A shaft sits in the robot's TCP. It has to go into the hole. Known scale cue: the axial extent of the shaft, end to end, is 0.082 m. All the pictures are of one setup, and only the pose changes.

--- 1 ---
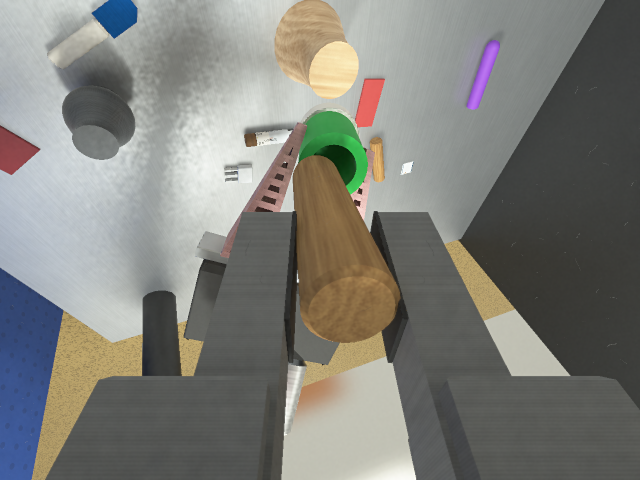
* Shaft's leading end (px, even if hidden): (315, 177)

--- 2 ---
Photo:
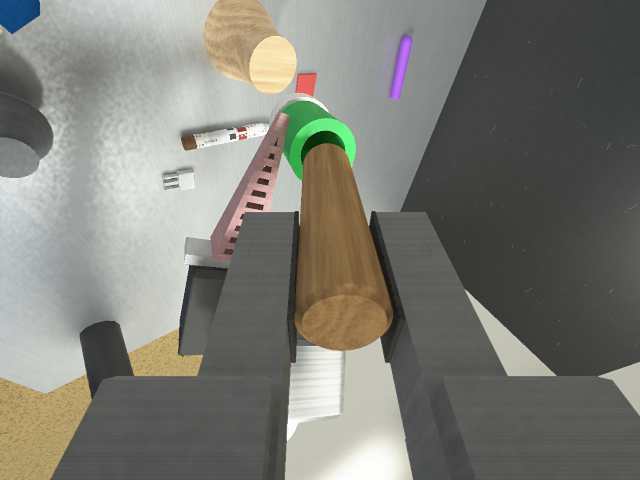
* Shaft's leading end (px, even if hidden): (326, 165)
